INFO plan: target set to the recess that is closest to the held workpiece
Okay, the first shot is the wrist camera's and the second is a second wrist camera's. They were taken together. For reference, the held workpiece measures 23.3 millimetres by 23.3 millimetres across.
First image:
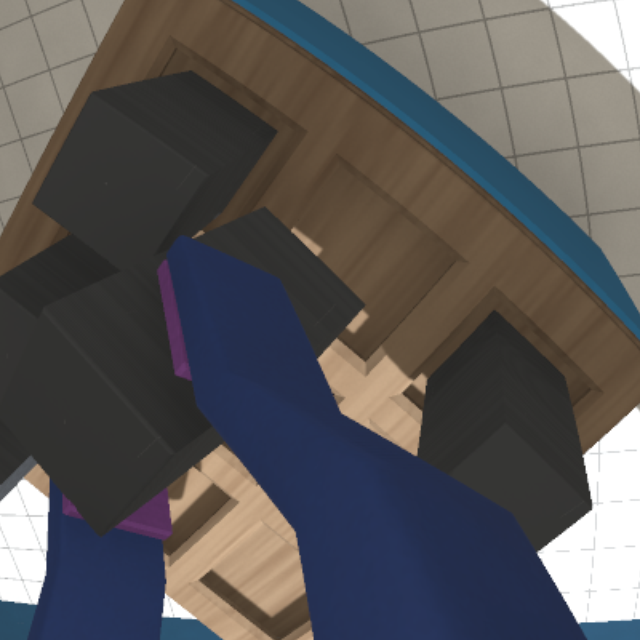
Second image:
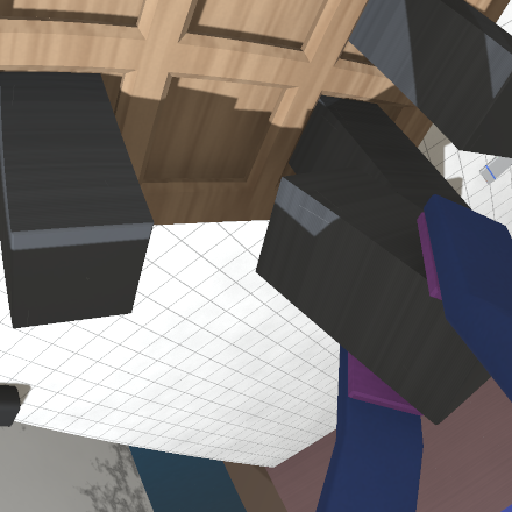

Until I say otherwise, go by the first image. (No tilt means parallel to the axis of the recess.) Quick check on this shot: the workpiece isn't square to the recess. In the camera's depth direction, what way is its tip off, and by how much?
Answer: Toward the camera, 8.6°

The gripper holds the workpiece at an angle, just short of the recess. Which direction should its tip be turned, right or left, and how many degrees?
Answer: Left, 15.2 degrees

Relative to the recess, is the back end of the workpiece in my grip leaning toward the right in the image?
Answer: No

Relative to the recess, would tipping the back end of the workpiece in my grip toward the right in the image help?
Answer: Yes

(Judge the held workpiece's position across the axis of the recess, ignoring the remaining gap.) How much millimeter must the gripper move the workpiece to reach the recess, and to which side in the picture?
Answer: 9.9 mm to the right

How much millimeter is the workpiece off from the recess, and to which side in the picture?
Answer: 9.9 mm to the left
